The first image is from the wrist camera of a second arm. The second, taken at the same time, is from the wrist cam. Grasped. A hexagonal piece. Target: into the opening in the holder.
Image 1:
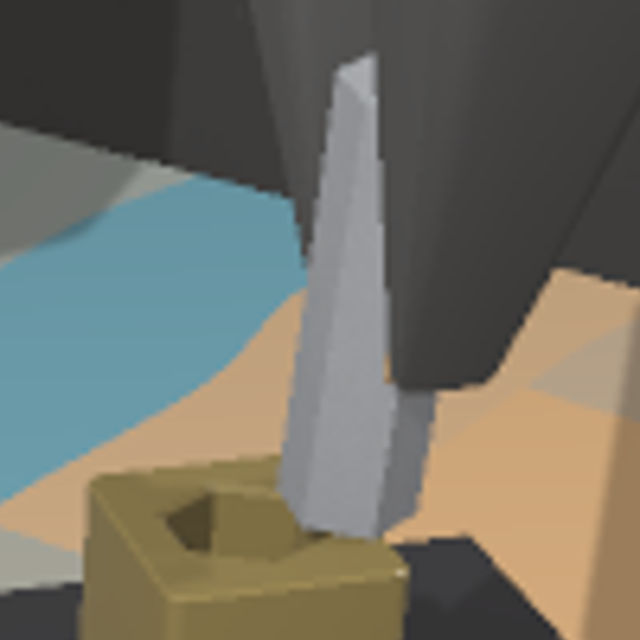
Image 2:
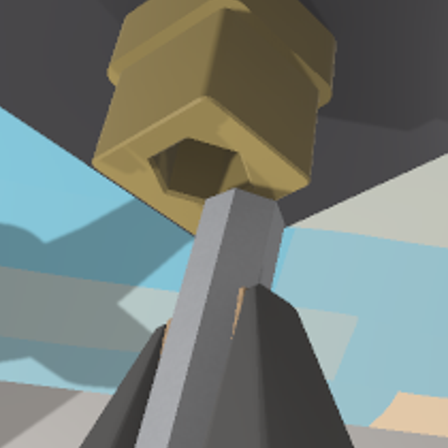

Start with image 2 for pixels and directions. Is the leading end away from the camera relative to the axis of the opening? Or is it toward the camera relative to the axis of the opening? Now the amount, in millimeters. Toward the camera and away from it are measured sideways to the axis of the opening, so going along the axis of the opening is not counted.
Away, 6 mm
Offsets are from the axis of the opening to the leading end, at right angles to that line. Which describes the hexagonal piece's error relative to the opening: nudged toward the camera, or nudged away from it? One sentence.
It's nudged away from the camera.
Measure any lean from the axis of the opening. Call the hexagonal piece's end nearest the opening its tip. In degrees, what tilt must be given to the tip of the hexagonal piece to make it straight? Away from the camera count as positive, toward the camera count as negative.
+5°
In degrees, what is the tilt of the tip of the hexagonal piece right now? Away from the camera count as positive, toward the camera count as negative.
-5°
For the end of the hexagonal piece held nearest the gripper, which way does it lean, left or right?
left
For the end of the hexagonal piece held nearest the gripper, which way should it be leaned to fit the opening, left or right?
right
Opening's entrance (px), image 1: (244, 521)
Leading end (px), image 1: (346, 501)
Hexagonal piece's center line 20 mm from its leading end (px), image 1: (378, 304)
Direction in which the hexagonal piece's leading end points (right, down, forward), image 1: [-0.03, 0.79, 0.61]
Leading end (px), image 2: (245, 212)
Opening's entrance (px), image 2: (202, 174)
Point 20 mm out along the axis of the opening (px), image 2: (178, 288)
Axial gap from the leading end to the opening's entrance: 1 mm
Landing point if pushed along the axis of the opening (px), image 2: (246, 207)
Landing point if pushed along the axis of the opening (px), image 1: (345, 509)
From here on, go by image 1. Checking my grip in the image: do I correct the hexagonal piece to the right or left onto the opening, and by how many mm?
Left, 9 mm
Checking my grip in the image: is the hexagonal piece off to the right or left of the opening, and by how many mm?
Right, 9 mm
